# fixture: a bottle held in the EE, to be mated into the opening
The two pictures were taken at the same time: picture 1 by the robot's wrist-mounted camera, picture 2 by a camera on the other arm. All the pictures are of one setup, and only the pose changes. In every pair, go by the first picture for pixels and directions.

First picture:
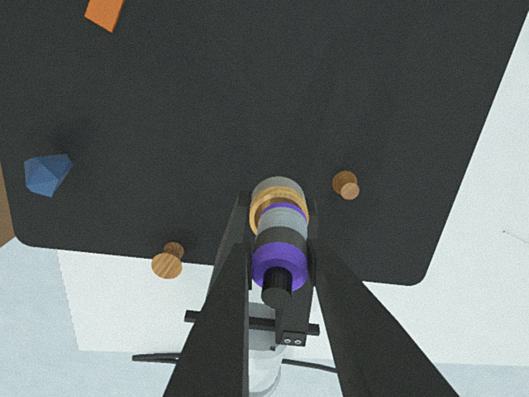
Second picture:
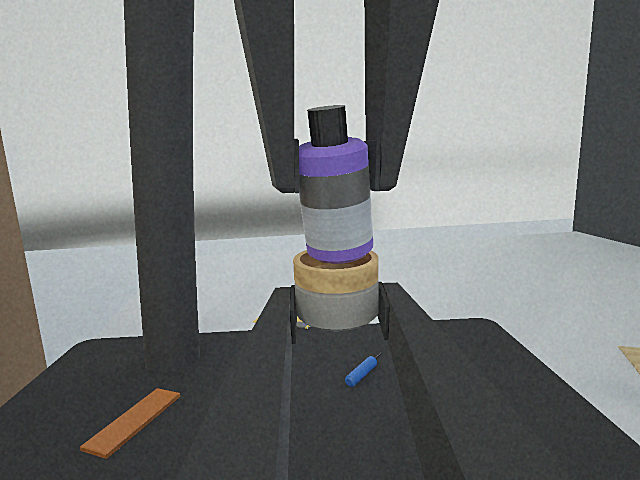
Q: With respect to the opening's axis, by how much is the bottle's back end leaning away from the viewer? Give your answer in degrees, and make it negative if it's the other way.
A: 7
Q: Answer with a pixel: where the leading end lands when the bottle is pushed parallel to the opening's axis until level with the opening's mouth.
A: (283, 217)
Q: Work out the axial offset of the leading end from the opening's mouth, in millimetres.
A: 2.1

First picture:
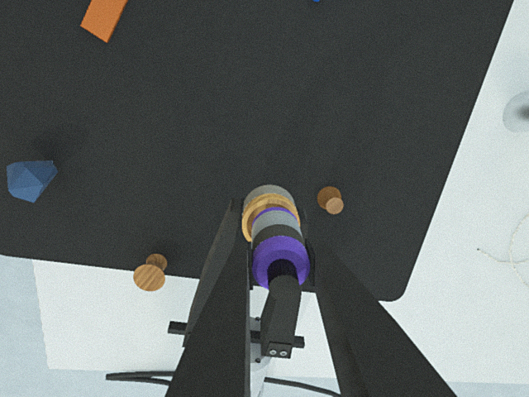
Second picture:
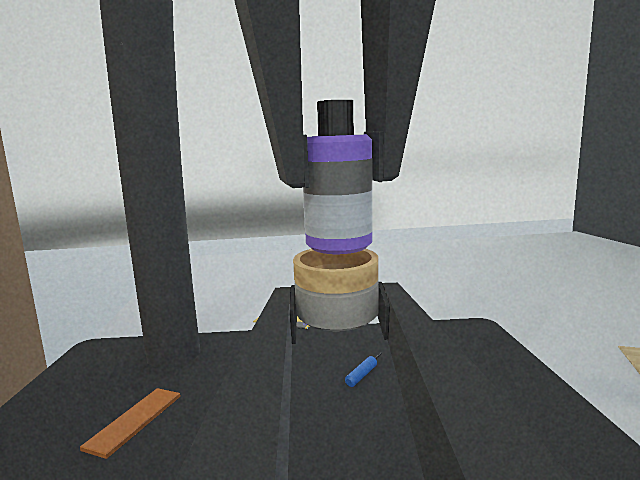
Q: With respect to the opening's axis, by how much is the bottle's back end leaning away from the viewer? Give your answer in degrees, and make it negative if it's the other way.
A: 0
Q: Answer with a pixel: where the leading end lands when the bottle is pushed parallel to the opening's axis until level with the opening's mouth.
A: (274, 223)
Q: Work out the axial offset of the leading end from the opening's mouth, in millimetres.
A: 4.0

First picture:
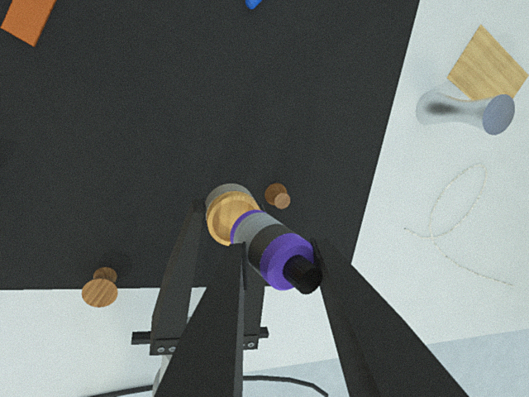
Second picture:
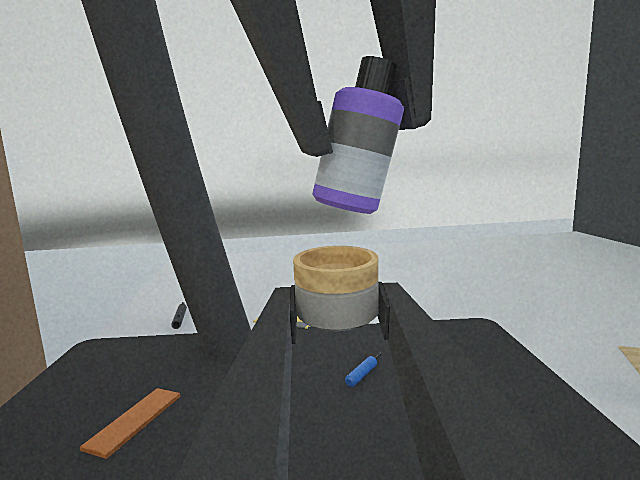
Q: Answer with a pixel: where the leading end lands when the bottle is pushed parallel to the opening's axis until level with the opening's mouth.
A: (243, 216)
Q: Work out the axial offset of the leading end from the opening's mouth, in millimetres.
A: 19.2

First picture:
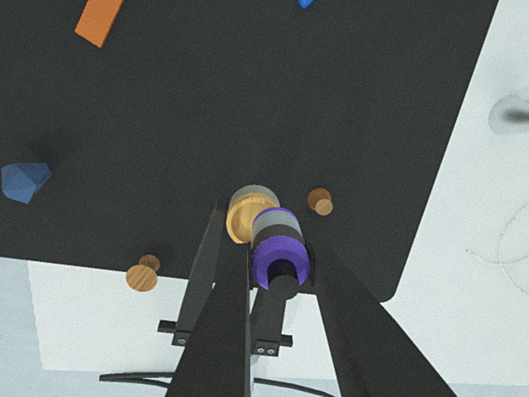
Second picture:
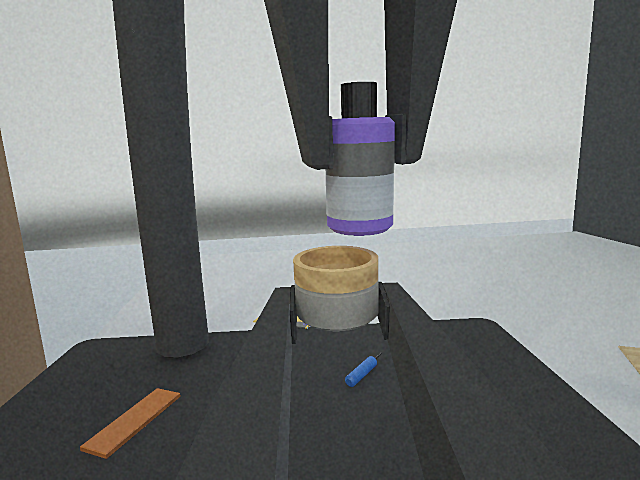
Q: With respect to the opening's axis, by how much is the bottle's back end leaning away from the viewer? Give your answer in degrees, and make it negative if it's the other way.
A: 1
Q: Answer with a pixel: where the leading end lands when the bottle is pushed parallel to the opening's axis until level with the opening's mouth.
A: (273, 219)
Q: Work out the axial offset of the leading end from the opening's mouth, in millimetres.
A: 9.9

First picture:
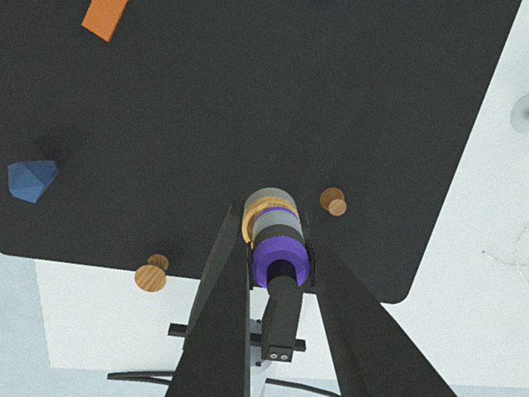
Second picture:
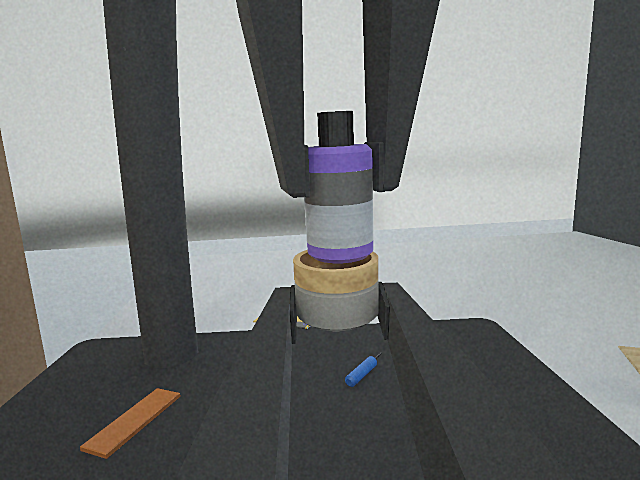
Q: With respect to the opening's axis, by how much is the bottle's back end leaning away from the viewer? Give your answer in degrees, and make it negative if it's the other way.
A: 0
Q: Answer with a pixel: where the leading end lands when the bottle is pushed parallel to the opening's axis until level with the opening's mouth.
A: (276, 225)
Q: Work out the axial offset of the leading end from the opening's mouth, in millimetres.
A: 0.3
